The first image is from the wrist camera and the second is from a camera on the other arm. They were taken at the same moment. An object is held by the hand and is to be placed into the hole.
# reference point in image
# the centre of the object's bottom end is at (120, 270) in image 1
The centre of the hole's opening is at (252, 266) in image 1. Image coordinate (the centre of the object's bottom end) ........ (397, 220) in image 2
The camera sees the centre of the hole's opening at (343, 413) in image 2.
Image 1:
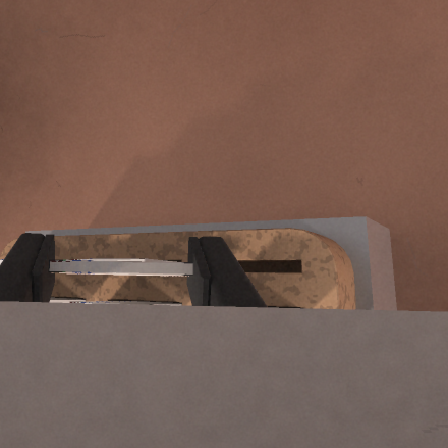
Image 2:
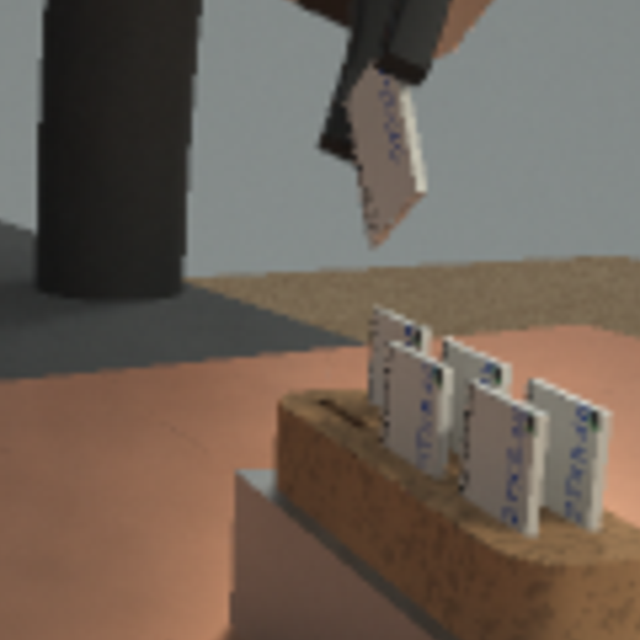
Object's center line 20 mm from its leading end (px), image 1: (120, 268)
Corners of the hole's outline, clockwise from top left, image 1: (208, 260), (301, 259), (301, 272), (208, 272)
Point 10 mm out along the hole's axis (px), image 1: (238, 264)
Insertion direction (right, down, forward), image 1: [0.57, 0.21, 0.79]
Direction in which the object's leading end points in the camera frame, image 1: [0.03, 0.23, 0.97]
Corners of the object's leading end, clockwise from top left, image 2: (417, 191), (427, 192), (378, 248), (368, 247)
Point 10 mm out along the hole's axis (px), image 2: (345, 365)
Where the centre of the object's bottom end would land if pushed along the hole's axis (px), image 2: (383, 431)
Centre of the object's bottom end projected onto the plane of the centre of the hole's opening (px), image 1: (201, 275)
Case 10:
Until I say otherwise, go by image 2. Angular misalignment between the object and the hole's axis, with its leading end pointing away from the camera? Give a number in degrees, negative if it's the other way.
-31
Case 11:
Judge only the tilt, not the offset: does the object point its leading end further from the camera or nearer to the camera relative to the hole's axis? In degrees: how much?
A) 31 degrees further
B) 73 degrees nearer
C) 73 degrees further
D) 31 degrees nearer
D
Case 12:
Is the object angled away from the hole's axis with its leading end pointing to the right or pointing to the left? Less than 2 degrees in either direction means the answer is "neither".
Right
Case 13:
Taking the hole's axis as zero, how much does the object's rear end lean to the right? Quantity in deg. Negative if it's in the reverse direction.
-12
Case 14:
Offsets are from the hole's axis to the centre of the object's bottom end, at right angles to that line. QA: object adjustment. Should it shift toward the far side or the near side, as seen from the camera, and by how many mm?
Far side, 12.3 mm
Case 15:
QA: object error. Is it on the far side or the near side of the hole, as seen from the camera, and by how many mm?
Near side, 12.3 mm
